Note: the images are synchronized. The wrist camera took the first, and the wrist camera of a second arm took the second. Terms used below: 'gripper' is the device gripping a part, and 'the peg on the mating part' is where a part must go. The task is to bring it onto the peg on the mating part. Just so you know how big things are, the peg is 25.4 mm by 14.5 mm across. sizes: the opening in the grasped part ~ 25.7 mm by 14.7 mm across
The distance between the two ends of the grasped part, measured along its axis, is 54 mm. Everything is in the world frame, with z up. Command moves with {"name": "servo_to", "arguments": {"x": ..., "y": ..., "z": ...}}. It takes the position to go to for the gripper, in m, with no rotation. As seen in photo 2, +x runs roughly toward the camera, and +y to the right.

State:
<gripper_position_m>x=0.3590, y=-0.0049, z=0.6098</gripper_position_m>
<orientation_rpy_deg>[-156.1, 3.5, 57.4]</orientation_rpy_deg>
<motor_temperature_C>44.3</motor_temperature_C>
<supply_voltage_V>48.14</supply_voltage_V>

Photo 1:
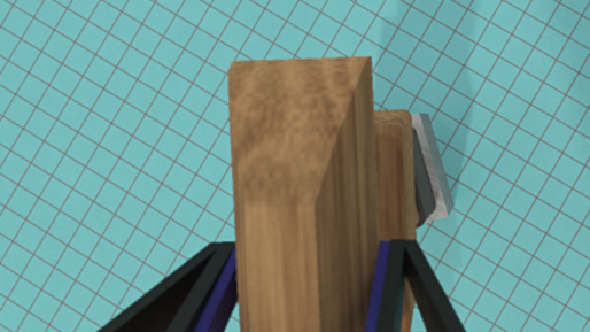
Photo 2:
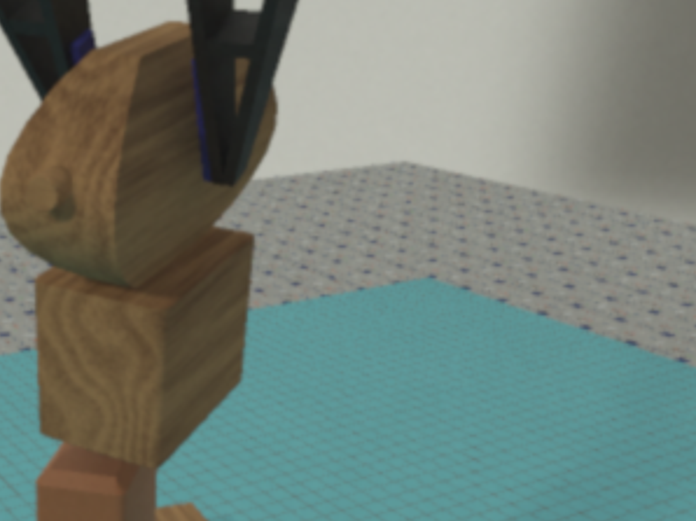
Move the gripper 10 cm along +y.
{"name": "servo_to", "arguments": {"x": 0.3590, "y": 0.0951, "z": 0.6098}}

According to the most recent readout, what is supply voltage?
48.14 V

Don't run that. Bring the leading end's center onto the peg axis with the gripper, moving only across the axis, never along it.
{"name": "servo_to", "arguments": {"x": 0.3574, "y": -0.0118, "z": 0.6098}}
